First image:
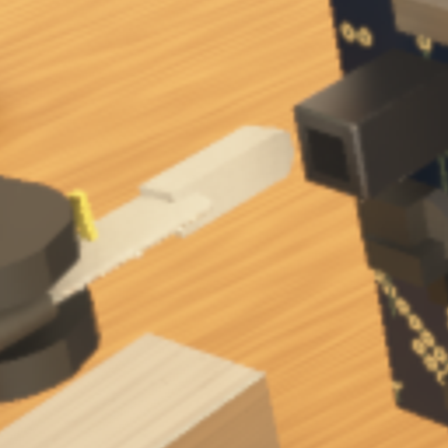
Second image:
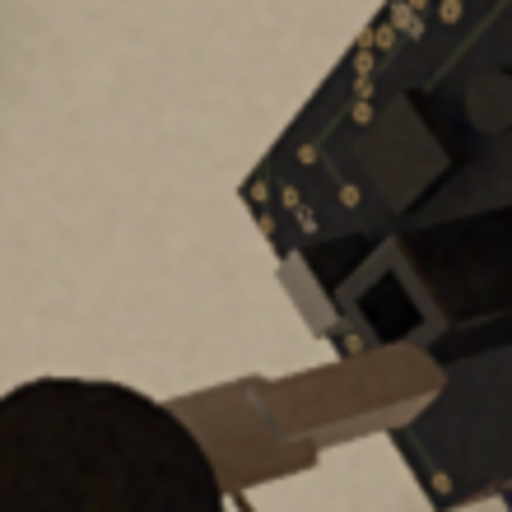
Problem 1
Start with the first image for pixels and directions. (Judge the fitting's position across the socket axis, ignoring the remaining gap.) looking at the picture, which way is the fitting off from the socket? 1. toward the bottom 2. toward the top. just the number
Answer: 2
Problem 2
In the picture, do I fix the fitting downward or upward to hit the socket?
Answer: Fix it downward in the picture.
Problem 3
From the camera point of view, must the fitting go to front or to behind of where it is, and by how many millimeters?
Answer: To front, 5.3 mm
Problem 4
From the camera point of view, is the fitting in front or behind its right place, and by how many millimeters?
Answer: Behind, 5.3 mm
